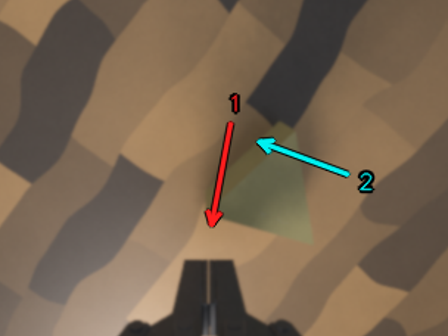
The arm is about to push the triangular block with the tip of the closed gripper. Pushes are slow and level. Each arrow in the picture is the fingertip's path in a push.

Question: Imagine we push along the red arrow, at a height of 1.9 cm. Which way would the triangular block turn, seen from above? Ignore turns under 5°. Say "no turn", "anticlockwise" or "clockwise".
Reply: anticlockwise
